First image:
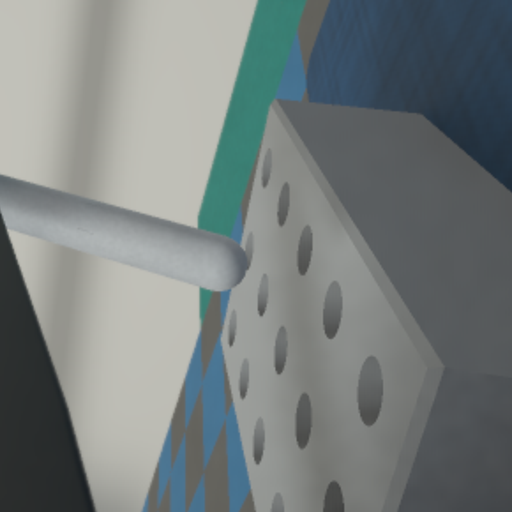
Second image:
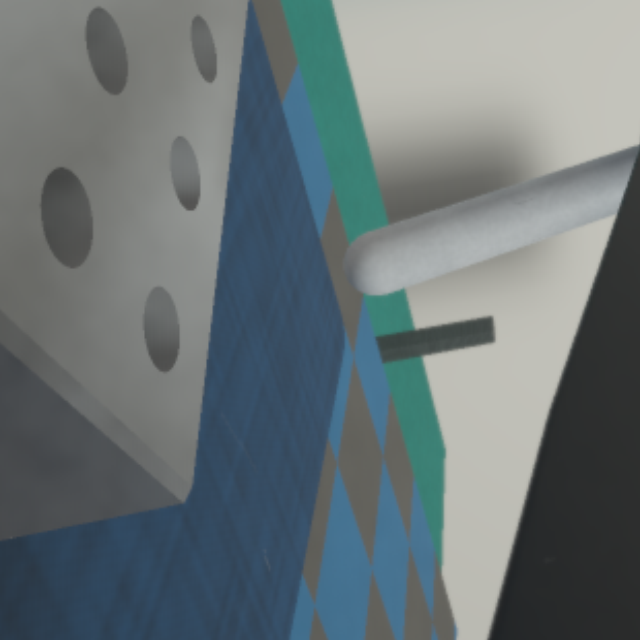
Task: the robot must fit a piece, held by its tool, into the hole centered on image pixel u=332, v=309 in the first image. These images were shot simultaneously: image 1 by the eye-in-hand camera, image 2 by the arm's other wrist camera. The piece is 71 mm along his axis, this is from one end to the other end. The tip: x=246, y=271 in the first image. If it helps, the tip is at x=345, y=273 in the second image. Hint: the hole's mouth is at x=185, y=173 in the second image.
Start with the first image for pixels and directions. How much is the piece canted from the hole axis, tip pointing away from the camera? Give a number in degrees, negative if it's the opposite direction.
-11
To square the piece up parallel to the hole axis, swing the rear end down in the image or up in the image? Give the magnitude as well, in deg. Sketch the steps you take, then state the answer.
Tip at x=246, y=271
30 mm back along its center line: x=48, y=214
If it were straight, that would be at x=37, y=240
The difference has a component of 29.2 px up in the image
At about 6.48 px/mm, that's 29.2 / 6.48 = 4.5 mm
Its rear end leans asin(4.5 / 30) = 9° that way, so its tip points down in the image
Answer: Down, 9 degrees
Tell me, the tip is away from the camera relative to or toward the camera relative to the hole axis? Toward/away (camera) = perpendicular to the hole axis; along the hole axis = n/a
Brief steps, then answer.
The first image: tip at x=246, y=271, hole at x=332, y=309
The second image: tip at x=345, y=273, hole at x=185, y=173
Let g be the gap along the axis, d the offset away from the first image's camera, and s the offset downward in the first image
s ≈ -3.8 mm
In the first image it looks 11.4 mm out along the axis: 0.96 g + 0.28 d = 11.4
In the second image it looks 15.3 mm across the axis (down is positive): -0.97 d - 0.23 s = 15.3
Solving: g = 16.2 mm, d = -14.9 mm
Answer: Toward
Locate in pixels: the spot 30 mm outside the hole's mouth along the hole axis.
x=136, y=280
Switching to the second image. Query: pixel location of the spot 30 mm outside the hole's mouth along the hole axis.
x=440, y=136
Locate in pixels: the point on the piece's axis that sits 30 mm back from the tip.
x=572, y=197
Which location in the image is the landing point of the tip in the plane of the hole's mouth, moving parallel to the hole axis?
x=206, y=297
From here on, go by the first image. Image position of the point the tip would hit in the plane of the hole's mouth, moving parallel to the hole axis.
x=368, y=288
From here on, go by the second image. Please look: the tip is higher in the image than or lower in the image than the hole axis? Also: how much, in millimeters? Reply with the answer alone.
Lower, 15.2 mm
